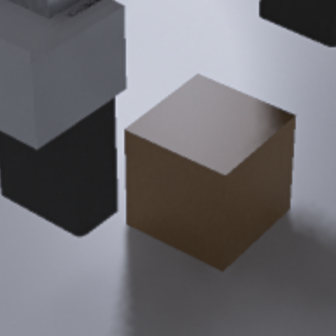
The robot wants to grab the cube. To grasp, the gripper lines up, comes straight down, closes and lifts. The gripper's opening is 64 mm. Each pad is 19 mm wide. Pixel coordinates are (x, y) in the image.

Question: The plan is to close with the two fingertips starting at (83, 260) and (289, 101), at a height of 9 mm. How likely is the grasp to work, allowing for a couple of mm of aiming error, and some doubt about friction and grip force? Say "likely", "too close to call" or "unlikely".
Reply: likely
